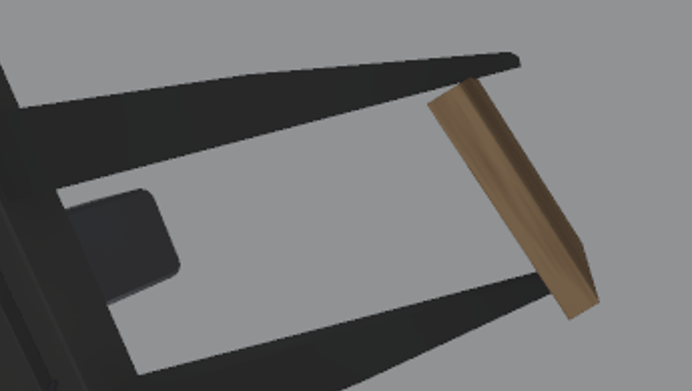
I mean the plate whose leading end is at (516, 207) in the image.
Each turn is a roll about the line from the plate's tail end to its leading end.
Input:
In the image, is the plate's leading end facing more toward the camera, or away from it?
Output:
Toward
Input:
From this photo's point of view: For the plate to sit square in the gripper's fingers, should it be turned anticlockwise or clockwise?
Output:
Clockwise
